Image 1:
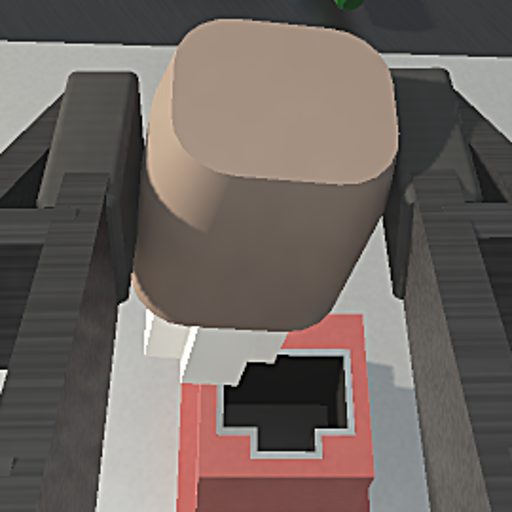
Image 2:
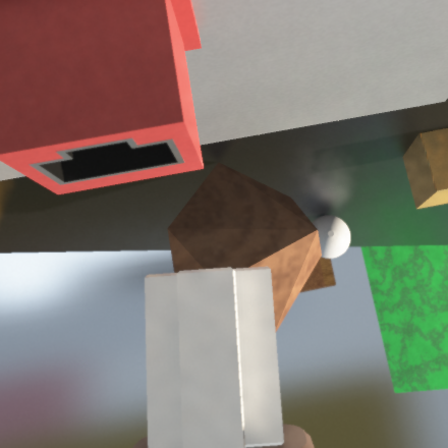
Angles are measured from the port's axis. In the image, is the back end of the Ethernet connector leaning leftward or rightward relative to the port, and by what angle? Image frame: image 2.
Leftward, 6°

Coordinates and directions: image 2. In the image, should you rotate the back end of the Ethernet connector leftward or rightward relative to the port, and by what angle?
Rightward, 6°

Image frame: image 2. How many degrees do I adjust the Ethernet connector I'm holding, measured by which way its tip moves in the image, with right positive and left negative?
-6°

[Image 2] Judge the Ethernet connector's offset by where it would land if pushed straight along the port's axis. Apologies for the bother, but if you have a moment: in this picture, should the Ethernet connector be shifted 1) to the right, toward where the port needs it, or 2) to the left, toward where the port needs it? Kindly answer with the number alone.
2

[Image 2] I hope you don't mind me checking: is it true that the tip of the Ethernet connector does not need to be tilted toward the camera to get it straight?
Yes

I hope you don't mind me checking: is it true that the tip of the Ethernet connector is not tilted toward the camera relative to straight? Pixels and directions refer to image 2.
No
